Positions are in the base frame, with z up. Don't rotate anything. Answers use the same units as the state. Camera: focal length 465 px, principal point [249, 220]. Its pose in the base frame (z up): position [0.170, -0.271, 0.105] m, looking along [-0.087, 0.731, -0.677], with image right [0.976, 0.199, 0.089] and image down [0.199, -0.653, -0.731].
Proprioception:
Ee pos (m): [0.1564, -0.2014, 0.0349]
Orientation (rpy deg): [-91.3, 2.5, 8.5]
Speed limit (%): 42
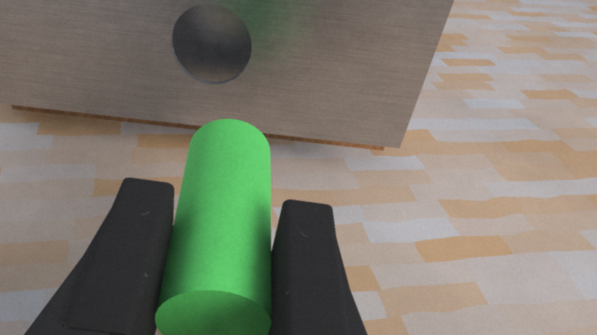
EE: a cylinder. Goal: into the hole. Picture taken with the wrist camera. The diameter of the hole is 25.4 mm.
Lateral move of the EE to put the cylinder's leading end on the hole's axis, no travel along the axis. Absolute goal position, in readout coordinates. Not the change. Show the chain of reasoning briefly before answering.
Now at [0.1564, -0.2014, 0.0349]
Move by [-0.0103, -0.0014, 0.0109]
x: 0.1564 - 0.0103 = 0.1461
y: -0.2014 - 0.0014 = -0.2028
z: 0.0349 + 0.0109 = 0.0458
Answer: [0.1461, -0.2028, 0.0458]
